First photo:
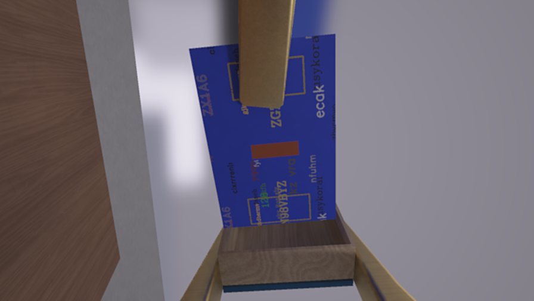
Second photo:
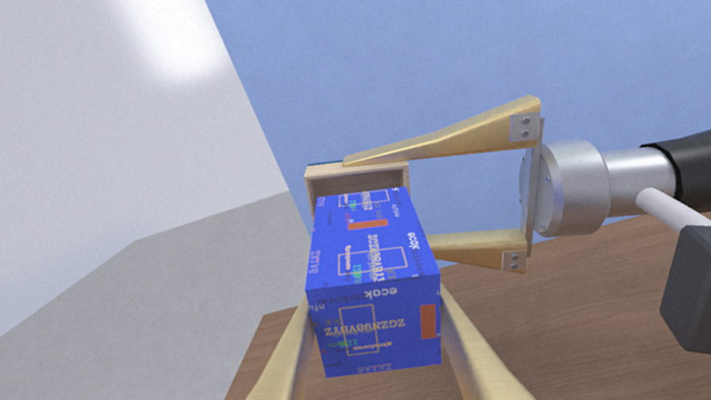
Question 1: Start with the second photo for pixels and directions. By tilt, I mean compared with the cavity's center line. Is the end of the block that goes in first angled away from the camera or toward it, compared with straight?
toward

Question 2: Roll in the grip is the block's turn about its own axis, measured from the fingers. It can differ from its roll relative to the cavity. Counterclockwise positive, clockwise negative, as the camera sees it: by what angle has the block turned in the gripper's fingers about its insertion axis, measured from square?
4°

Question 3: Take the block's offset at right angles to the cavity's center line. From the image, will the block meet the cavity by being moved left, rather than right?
Yes

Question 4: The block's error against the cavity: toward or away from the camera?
Away
